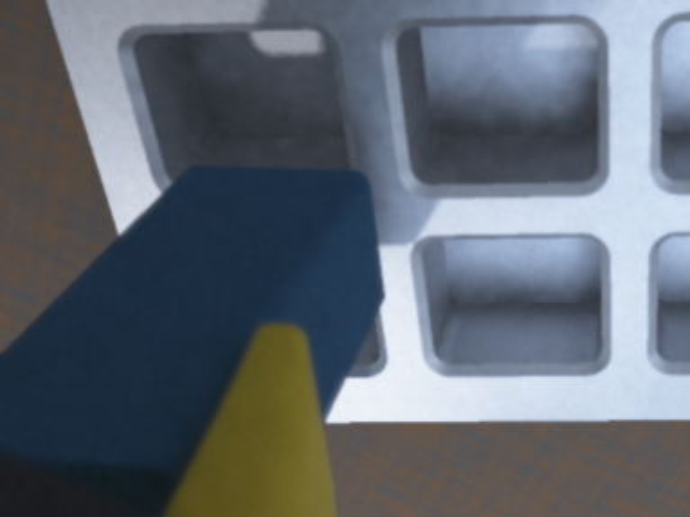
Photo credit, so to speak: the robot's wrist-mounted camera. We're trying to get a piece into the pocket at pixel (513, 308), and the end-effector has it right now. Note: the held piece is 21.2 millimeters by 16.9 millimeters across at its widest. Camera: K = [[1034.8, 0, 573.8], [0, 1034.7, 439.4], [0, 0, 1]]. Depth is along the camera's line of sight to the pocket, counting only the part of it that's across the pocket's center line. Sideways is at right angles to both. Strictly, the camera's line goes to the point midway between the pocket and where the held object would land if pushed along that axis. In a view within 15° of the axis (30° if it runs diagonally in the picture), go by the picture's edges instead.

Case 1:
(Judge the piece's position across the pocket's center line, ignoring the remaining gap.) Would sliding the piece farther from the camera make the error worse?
No
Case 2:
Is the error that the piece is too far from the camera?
No
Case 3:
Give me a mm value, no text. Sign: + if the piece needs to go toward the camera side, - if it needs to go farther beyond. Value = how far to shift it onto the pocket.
-1.7
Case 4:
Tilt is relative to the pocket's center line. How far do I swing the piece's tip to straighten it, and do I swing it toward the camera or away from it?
2°, away from the camera
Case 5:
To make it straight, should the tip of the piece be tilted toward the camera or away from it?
The tip should be tilted 2° away from the camera.
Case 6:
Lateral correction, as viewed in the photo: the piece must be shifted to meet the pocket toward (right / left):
Right
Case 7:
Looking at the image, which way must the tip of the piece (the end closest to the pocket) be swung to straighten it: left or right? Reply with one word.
left
